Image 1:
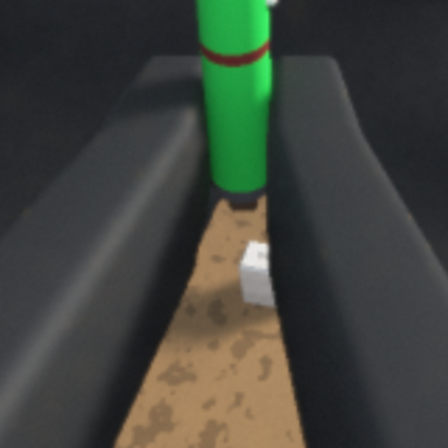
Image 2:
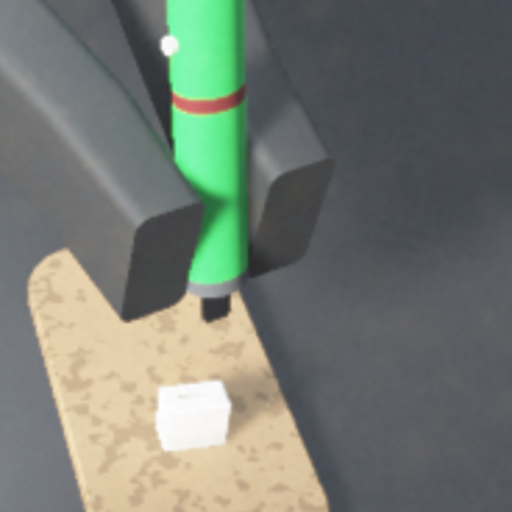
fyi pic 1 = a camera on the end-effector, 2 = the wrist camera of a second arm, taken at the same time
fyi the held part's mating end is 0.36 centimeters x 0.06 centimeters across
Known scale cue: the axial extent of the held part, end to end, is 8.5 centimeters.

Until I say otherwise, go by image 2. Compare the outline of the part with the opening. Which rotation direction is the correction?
Clockwise
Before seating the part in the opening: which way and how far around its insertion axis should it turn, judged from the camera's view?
clockwise 14°
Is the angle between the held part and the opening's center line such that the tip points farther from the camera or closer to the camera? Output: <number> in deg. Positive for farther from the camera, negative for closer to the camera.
-3
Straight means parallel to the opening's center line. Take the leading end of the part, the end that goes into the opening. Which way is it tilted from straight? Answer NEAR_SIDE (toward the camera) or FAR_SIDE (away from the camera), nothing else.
NEAR_SIDE
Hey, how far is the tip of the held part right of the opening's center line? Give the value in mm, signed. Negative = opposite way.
1.2
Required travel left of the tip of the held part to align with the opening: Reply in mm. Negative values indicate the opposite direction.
1.2
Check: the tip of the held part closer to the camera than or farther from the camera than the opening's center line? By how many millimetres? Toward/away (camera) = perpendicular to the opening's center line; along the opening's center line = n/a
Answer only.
farther, 2.2 mm
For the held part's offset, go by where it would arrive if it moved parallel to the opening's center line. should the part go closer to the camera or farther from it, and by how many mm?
closer to the camera, 2.2 mm
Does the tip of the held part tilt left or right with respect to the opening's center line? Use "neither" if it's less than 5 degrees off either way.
right
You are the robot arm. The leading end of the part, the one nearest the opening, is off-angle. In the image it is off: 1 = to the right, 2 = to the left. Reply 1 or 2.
1
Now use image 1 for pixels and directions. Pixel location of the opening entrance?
[269, 257]
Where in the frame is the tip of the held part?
[243, 209]
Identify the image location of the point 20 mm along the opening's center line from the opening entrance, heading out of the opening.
[254, 134]
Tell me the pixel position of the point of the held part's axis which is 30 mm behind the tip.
[233, 22]
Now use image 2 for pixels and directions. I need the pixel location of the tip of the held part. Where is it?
[216, 319]
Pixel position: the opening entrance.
[195, 395]
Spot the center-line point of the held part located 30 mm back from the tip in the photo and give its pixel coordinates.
[208, 67]
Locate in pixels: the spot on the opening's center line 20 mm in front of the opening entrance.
[212, 254]
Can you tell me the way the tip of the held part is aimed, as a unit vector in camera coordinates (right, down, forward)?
[0.06, 0.76, 0.64]
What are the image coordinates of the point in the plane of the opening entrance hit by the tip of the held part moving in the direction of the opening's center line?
[208, 382]
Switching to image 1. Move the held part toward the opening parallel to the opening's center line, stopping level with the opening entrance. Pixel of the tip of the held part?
[251, 265]
